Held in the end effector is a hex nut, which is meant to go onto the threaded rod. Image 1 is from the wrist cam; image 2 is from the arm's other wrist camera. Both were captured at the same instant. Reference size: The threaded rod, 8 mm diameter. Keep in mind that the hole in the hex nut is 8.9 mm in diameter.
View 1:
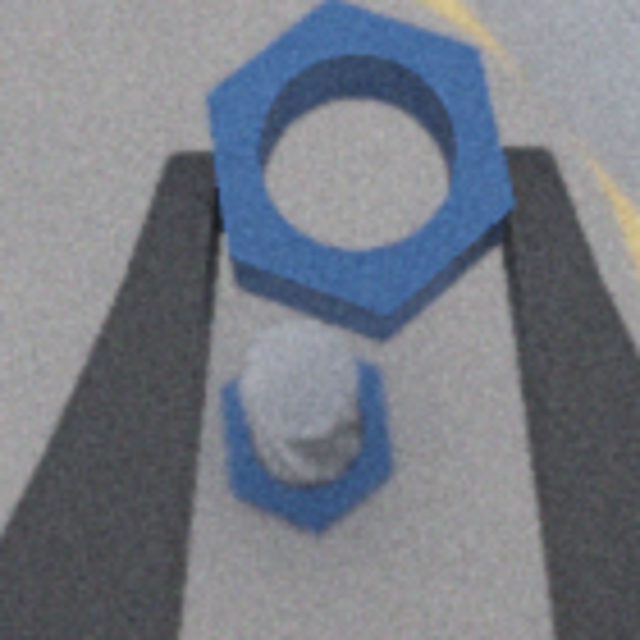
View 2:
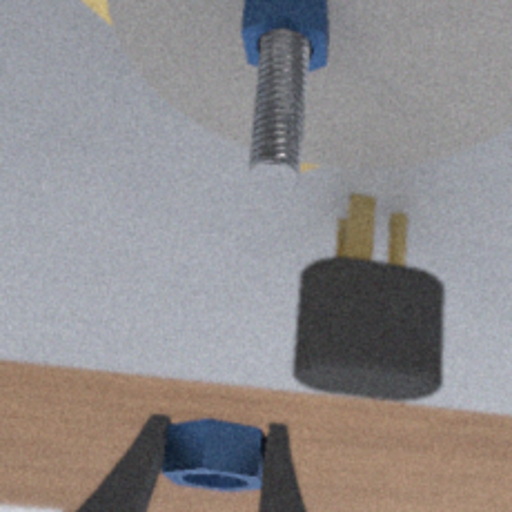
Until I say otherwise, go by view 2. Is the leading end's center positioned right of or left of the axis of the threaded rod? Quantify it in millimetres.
Left, 4 mm
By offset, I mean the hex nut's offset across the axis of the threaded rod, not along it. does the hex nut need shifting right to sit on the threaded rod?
yes
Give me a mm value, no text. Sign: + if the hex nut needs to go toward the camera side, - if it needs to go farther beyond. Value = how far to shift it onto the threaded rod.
2
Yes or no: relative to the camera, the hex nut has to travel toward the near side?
Yes
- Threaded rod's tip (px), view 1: [297, 374]
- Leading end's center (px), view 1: [356, 189]
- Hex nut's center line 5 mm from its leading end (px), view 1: [357, 160]
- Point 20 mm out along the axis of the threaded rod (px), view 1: [286, 311]
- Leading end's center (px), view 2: [220, 432]
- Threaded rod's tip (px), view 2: [273, 177]
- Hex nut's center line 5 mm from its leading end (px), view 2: [216, 468]
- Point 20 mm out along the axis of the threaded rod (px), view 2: [261, 301]
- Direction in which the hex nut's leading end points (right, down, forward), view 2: [0.06, -0.95, 0.30]
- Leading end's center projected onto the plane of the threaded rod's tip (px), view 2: [246, 181]
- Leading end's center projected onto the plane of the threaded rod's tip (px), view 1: [358, 345]
